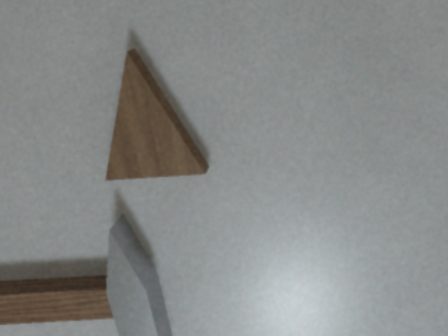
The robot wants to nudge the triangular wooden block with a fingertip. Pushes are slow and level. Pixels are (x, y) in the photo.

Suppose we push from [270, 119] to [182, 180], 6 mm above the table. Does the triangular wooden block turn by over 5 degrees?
Yes.
